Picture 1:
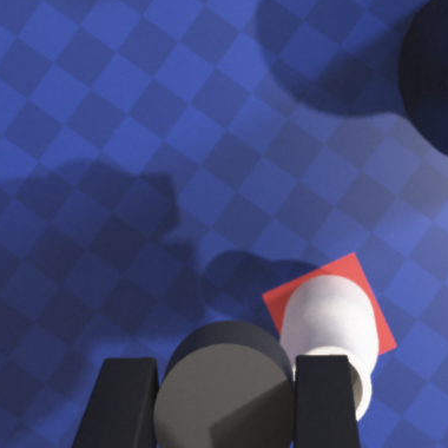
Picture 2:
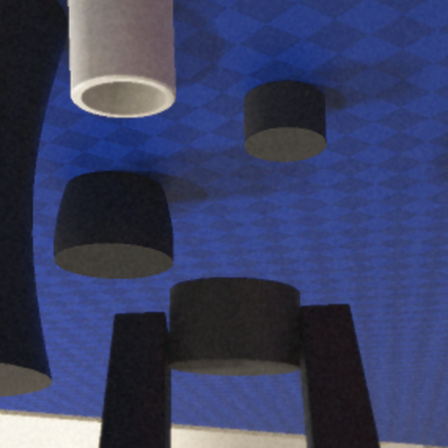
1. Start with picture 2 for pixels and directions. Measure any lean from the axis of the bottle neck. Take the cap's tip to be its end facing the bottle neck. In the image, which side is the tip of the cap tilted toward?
Right

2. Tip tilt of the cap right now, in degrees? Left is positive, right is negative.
-4°

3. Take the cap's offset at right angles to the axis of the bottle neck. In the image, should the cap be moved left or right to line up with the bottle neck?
Left

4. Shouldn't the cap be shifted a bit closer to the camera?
Yes

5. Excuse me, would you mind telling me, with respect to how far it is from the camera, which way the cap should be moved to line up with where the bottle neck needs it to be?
Nearer the camera

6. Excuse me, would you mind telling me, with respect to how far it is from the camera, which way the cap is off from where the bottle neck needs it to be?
Too far from the camera
